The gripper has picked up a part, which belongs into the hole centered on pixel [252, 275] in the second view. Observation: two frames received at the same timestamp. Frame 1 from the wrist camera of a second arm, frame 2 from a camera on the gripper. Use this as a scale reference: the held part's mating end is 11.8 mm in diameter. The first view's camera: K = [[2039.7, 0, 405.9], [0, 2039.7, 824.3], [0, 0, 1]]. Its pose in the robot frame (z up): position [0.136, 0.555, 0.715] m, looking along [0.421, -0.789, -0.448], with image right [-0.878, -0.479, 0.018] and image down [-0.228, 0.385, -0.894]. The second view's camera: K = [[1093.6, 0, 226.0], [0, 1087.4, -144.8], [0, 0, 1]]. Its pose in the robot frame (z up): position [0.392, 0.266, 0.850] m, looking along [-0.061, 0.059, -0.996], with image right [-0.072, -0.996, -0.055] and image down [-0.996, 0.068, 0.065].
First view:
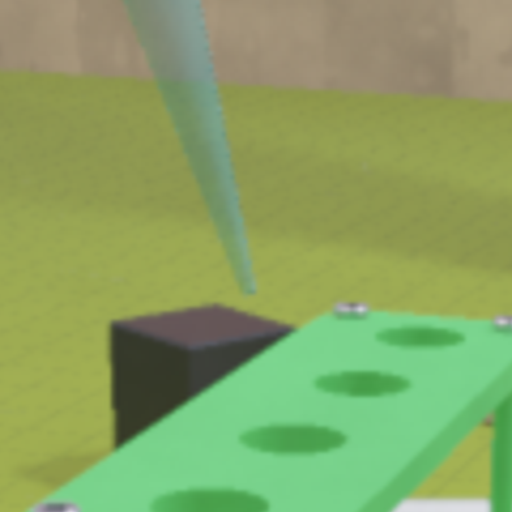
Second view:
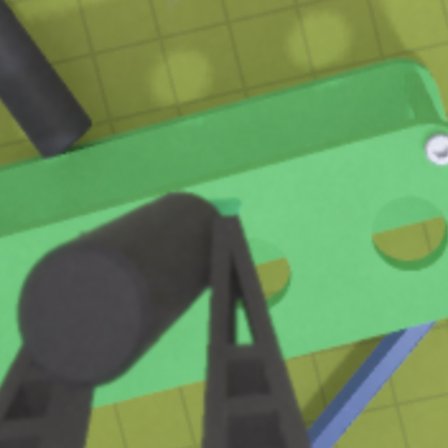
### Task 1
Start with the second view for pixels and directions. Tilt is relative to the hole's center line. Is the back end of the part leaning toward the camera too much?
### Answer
Yes
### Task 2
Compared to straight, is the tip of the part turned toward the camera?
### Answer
No
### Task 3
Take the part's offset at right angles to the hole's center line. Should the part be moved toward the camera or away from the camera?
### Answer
away from the camera
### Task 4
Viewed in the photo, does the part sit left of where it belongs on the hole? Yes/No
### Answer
Yes
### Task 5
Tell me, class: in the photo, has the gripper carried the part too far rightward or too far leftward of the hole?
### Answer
It has carried it too far leftward.
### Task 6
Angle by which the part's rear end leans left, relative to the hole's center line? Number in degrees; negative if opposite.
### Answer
8
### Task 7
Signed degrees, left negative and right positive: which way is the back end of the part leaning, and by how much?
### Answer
-8°
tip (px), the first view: x=249, y=293
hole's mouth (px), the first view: x=362, y=383
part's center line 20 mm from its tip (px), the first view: x=211, y=165
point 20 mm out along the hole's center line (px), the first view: x=363, y=253
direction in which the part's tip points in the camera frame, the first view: [0.26, 0.88, 0.40]
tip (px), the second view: x=235, y=203
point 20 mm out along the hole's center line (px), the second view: x=249, y=323
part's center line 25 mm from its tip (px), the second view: x=211, y=221
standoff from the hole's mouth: 1.19 cm
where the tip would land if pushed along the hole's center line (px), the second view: x=238, y=181
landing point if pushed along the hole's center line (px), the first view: x=250, y=368
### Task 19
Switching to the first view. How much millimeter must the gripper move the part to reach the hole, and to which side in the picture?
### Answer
17.7 mm to the right
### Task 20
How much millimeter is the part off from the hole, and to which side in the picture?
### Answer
17.7 mm to the left
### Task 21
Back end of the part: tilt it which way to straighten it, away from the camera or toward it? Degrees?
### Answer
Toward the camera, 3°
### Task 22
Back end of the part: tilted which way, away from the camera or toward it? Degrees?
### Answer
Away from the camera, 3°
